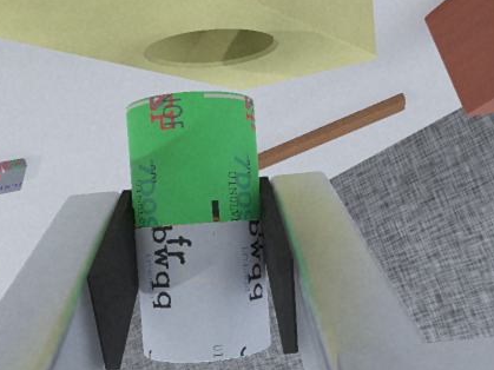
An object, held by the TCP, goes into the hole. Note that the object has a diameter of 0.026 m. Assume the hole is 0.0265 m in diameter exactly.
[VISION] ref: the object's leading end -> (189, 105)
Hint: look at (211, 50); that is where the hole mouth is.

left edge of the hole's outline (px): (148, 55)
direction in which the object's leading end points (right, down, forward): [-0.07, -1.00, -0.02]
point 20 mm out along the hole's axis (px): (219, 146)
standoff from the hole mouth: 11.7 mm
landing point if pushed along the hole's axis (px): (184, 47)

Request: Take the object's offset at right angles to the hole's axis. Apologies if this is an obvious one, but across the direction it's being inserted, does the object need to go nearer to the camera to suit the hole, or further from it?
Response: further

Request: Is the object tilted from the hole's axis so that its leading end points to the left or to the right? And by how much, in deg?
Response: right, 0.8 degrees

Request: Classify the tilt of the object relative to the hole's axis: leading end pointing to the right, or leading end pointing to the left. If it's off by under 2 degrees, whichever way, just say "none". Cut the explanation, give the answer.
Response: none

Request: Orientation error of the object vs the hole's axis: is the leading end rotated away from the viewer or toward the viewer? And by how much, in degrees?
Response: away, 0.8 degrees
